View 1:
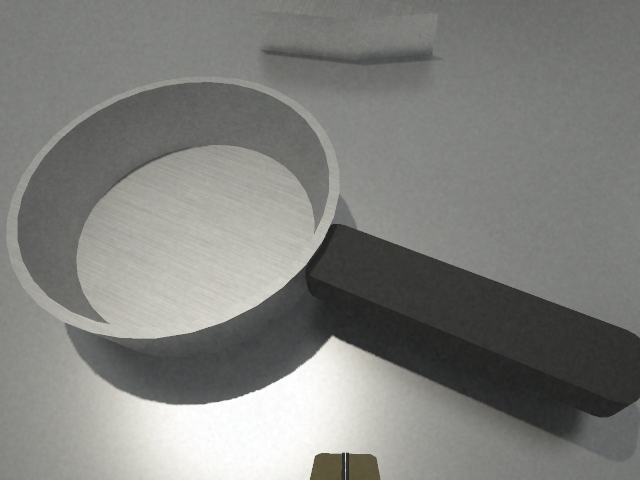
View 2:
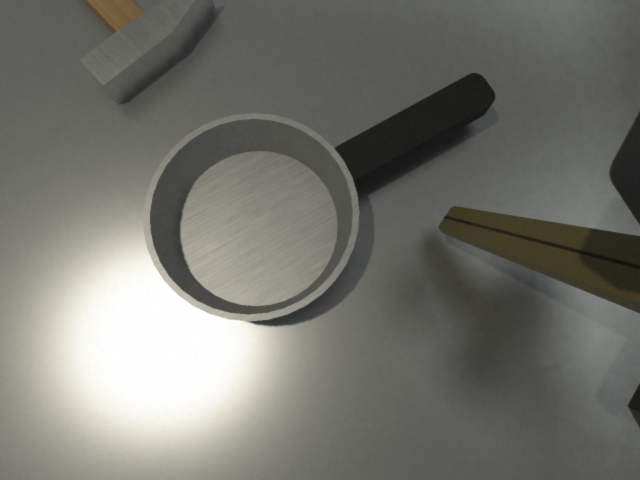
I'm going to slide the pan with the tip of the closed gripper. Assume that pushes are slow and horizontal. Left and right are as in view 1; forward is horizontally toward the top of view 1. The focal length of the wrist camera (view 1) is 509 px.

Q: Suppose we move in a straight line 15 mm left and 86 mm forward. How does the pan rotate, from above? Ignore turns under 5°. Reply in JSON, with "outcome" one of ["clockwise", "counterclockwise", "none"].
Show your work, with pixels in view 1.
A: The push goes from (345, 459) to (296, 198).
In view 1, it goes mostly up.
The center of mass is at (212, 228). Projected to the push's height, it's at (203, 207).
The push's line passes right of the center of mass.
Pushing up, right of the center of mass, turns it counterclockwise.
Answer: {"outcome": "counterclockwise"}

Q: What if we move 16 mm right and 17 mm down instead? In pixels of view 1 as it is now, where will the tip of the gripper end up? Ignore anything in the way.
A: (402, 470)

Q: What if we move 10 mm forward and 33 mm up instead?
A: (342, 379)

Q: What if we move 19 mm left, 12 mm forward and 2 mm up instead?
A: (274, 412)

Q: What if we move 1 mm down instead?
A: (345, 460)
